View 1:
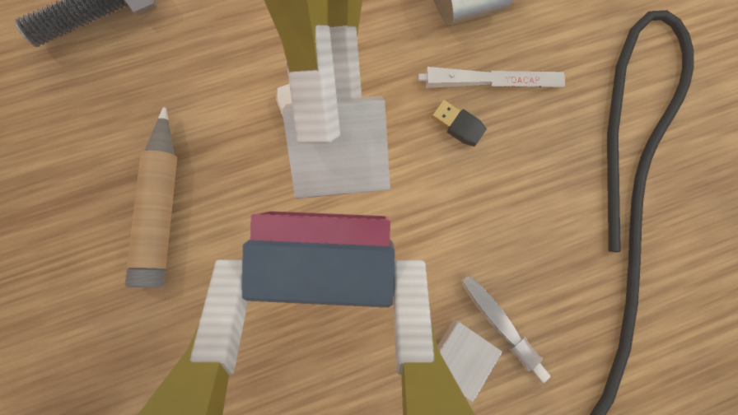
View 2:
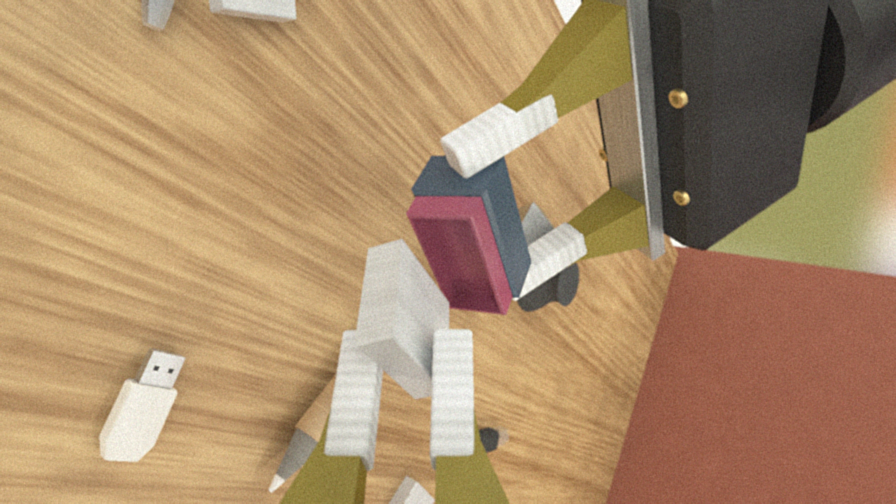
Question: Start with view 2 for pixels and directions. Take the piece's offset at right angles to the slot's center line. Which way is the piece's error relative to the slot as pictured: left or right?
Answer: Left

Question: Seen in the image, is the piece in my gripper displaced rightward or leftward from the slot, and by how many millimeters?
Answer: Leftward, 10.3 mm

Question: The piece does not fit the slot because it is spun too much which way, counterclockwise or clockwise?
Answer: counterclockwise

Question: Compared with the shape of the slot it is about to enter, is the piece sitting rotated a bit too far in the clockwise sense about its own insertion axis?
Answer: No

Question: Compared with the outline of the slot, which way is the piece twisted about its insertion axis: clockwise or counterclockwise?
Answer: It's twisted counterclockwise.

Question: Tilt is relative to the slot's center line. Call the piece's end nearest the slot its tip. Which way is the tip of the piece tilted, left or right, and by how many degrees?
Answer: Left, 19 degrees

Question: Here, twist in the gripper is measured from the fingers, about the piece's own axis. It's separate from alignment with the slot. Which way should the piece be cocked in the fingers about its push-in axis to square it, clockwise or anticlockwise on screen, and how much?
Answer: clockwise, 21°

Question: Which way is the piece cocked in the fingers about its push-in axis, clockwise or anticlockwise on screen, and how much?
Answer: anticlockwise, 21°

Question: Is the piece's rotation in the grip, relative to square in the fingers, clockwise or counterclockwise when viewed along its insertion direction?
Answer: Counterclockwise
